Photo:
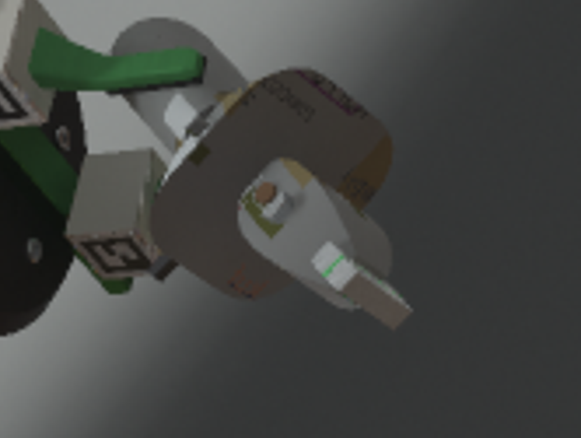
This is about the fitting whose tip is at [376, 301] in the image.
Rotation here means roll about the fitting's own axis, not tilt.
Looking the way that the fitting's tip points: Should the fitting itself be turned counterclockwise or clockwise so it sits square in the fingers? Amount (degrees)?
counterclockwise, 12.1°
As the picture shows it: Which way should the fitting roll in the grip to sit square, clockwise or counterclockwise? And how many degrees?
clockwise, 12.1°
